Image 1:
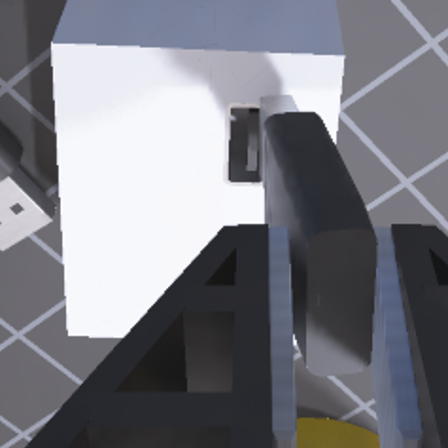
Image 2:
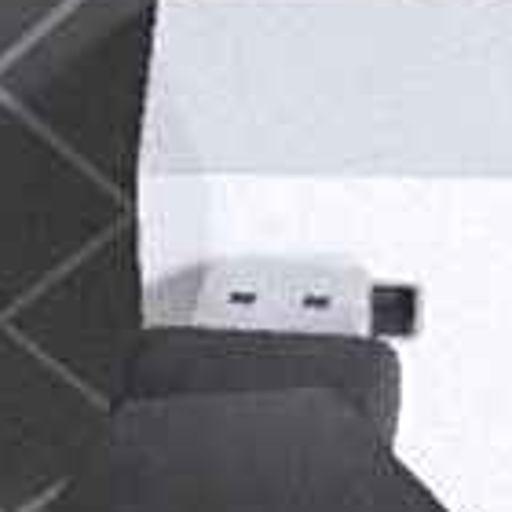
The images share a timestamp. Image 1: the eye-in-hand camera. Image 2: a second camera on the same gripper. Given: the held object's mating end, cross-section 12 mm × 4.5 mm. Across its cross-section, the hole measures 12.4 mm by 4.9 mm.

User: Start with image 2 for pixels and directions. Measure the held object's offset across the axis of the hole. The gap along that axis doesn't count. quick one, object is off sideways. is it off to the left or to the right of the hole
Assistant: to the left

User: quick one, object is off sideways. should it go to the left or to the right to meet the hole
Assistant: to the right

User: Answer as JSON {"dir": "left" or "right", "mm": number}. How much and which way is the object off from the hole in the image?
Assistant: {"dir": "left", "mm": 3.3}

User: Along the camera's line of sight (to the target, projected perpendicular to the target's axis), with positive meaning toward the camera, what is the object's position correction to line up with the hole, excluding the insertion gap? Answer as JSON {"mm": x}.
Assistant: {"mm": -4.0}

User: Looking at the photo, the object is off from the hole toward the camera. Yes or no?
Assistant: Yes

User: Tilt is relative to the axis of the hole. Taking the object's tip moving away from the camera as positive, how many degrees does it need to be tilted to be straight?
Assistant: -9°

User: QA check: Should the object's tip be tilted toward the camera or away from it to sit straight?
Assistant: The tip should be tilted 9° toward the camera.

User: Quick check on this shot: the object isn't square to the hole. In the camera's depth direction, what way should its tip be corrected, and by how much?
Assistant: Toward the camera, 9°

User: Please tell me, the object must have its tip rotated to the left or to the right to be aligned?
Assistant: To the left.

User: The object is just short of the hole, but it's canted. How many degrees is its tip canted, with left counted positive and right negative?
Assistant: -7°

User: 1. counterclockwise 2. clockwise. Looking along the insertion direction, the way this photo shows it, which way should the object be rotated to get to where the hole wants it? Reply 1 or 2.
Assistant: 2

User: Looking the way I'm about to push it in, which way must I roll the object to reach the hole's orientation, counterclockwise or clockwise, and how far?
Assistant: Clockwise, 3°.
